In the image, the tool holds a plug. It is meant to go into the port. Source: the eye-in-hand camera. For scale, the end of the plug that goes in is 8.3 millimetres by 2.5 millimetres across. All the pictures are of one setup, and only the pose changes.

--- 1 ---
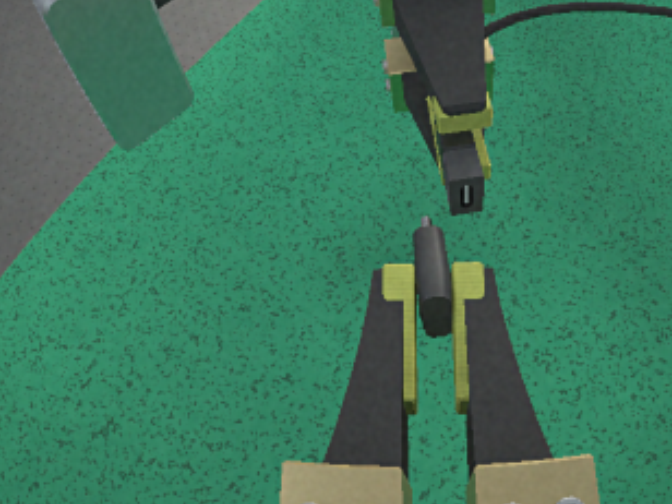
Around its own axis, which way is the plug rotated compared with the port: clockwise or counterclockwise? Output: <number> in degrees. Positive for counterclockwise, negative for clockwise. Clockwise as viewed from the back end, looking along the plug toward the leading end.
-2.8

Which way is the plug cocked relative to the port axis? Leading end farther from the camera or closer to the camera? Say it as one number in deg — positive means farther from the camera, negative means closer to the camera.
+21.4

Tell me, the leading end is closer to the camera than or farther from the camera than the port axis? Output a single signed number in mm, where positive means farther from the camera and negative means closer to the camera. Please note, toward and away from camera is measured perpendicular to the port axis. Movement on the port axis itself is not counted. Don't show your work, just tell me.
+5.6

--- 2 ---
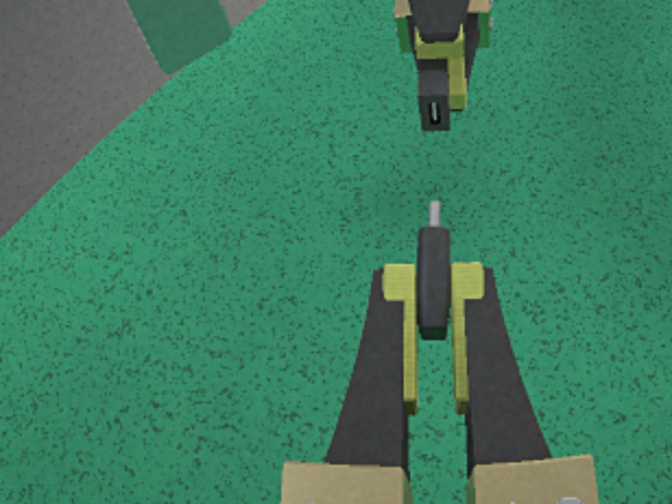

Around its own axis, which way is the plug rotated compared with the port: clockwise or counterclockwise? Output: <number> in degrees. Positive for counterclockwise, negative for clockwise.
-4.1

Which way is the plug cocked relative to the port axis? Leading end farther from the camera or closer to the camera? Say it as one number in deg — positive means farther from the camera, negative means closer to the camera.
-4.4

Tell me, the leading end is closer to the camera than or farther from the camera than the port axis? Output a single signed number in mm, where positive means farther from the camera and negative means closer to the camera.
-2.4

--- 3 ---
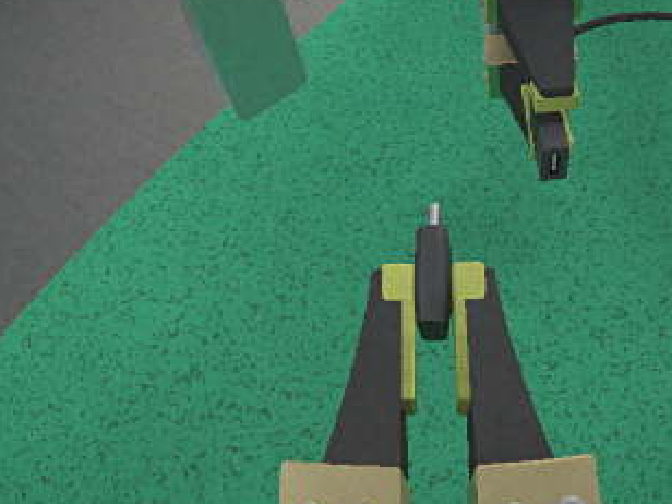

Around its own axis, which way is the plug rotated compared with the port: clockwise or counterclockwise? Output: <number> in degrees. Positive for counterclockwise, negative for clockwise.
+1.0

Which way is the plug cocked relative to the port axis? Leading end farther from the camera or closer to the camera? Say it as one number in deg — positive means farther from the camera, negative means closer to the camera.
-0.3

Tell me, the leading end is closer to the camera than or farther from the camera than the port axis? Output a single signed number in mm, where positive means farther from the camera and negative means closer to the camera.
-18.5

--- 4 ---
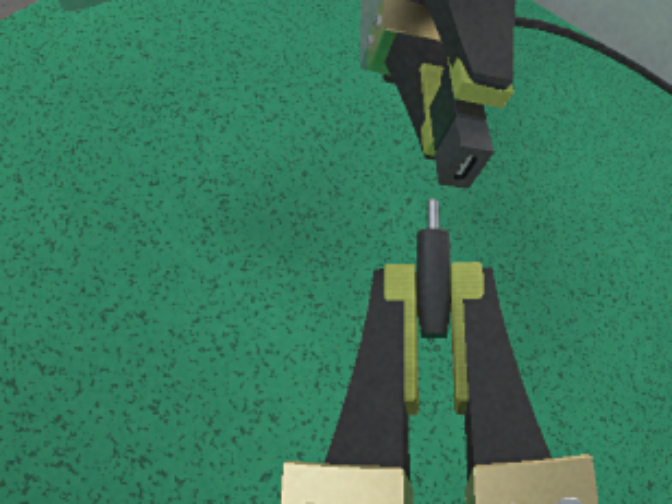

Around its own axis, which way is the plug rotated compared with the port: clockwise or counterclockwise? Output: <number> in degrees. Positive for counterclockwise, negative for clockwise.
+20.9

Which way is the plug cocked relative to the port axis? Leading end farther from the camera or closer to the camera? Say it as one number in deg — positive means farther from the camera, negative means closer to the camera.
-13.3

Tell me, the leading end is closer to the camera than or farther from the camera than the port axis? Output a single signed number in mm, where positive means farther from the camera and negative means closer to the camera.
+3.7

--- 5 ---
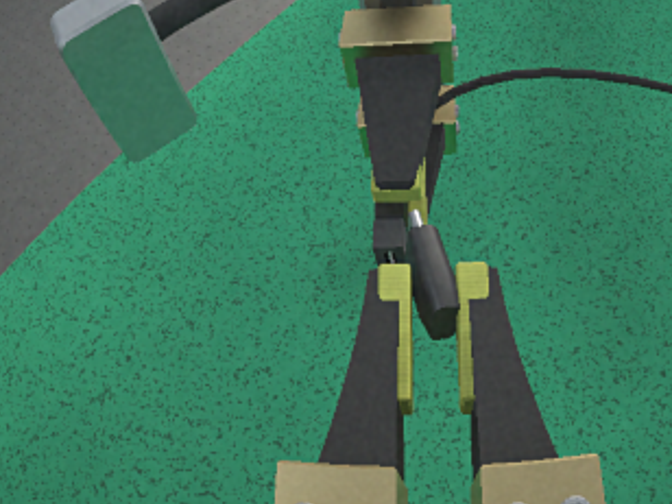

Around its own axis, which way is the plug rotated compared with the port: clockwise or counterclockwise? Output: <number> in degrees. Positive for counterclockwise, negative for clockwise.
-11.1

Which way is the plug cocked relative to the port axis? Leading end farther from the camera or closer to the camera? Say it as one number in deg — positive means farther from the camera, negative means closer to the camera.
+13.6

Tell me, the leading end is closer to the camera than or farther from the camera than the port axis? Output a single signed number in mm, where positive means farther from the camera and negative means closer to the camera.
-19.7

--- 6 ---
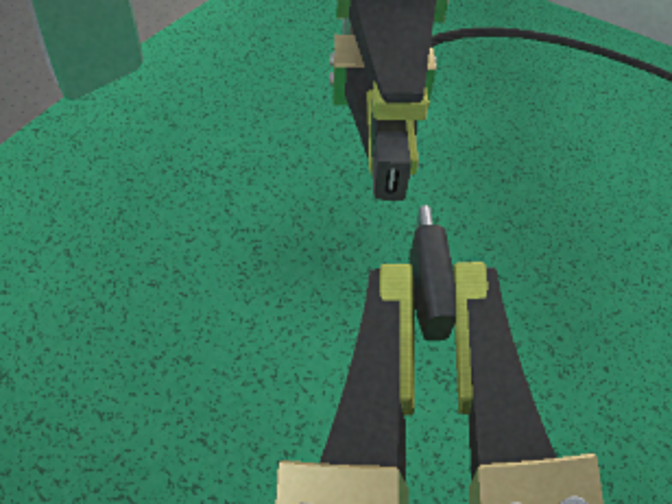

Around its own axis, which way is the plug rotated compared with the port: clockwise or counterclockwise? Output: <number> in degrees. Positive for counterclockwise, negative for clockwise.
-1.5

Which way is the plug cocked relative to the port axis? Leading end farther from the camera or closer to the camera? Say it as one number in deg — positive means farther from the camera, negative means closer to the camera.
+1.7

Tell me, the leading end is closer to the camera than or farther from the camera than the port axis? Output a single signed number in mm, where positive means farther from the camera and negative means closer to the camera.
+1.2

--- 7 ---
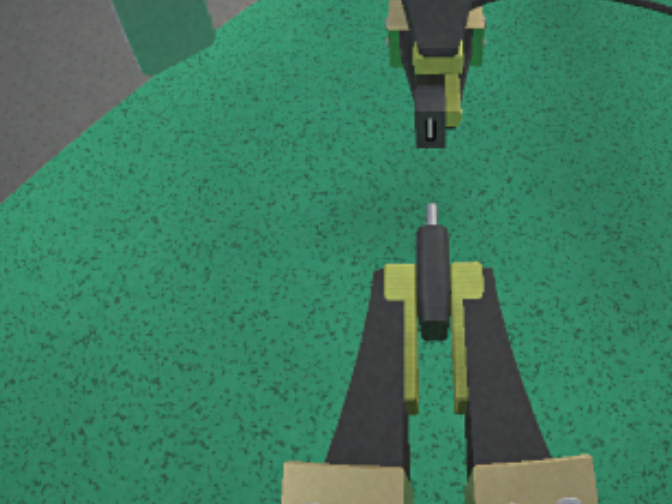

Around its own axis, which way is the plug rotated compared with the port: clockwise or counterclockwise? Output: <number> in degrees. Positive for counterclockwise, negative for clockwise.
0.0

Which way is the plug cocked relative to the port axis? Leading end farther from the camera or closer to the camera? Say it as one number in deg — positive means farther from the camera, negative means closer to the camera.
0.0

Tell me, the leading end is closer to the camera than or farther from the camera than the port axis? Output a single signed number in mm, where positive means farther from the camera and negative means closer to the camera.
0.0
